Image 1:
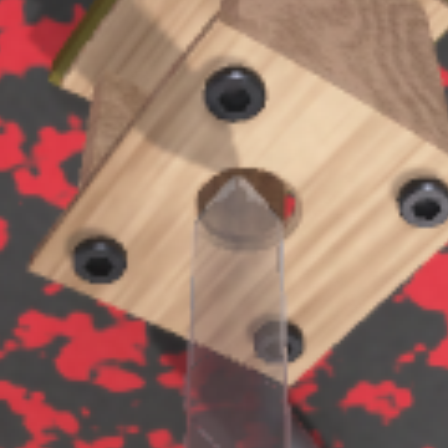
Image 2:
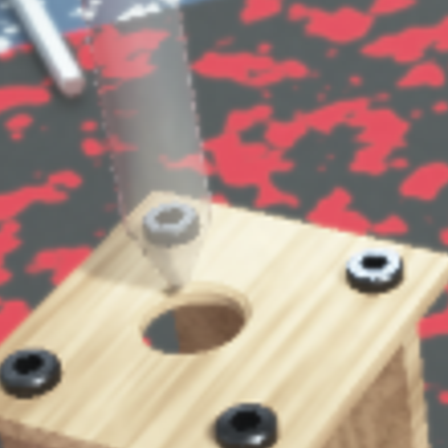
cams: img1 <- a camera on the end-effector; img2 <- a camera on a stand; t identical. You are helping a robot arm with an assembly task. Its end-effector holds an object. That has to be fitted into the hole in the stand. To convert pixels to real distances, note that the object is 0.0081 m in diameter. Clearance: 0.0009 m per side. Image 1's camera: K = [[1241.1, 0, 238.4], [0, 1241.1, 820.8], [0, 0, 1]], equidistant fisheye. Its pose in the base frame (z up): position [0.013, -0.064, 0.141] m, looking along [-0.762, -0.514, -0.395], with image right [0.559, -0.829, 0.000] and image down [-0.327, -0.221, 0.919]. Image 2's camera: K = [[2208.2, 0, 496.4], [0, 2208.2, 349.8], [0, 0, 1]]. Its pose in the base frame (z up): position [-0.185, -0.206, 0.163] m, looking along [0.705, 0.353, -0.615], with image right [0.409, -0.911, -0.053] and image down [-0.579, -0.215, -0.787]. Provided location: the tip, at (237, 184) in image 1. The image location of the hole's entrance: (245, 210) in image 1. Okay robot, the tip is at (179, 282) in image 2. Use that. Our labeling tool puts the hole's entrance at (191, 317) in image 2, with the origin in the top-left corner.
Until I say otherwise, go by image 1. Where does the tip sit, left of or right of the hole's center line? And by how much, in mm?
Left, 0.7 mm
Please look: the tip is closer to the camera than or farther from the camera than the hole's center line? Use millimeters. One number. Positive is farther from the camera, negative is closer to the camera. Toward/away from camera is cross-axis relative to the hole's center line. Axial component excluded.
-4.1
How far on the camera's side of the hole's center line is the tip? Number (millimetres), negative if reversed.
4.1
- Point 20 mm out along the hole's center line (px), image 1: (246, 350)
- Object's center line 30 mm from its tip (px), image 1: (237, 411)
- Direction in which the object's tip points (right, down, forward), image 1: [0.00, -0.92, 0.39]
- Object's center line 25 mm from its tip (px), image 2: (138, 48)
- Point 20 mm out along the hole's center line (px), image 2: (159, 132)
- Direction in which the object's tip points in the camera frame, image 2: [0.05, 0.79, 0.61]
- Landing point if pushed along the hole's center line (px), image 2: (180, 292)
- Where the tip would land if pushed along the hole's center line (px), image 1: (237, 178)
